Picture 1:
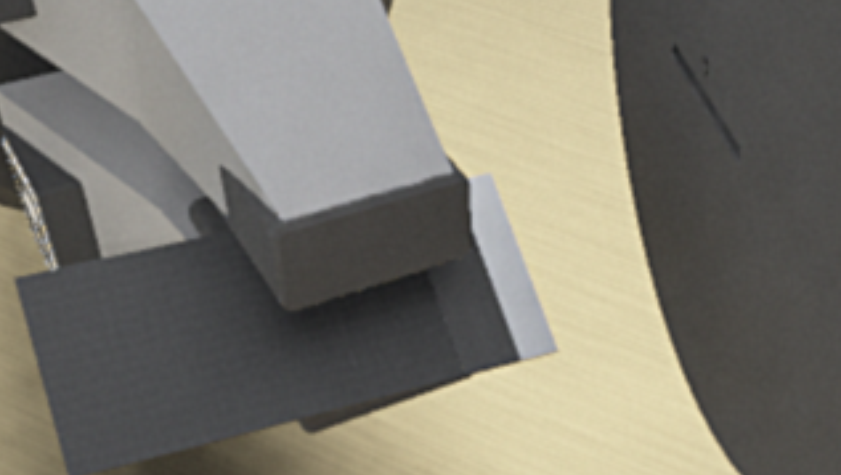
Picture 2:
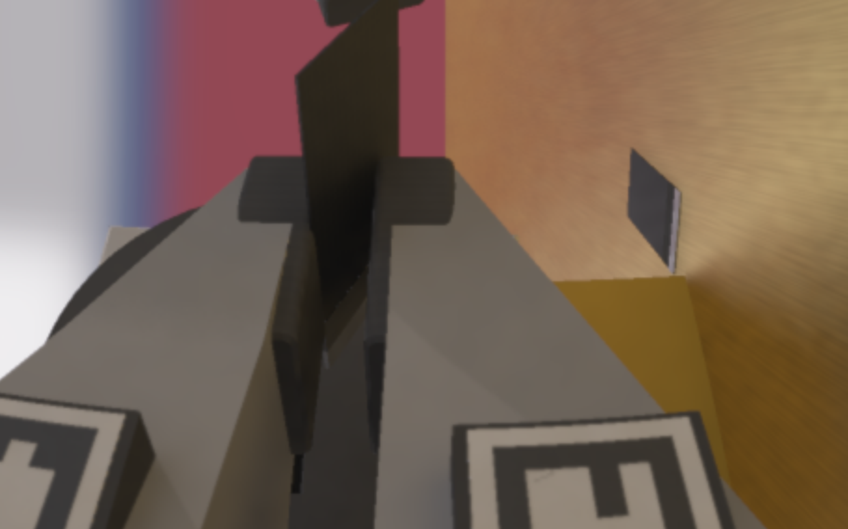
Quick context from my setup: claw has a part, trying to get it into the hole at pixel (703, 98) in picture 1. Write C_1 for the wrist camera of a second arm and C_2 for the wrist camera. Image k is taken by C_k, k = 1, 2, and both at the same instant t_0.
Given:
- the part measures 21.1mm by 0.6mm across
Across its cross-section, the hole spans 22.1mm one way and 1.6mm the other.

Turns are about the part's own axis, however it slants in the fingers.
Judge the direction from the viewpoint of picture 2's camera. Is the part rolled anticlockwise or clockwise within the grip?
Clockwise

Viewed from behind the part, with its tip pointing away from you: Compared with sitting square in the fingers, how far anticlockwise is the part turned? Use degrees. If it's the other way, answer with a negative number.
-26
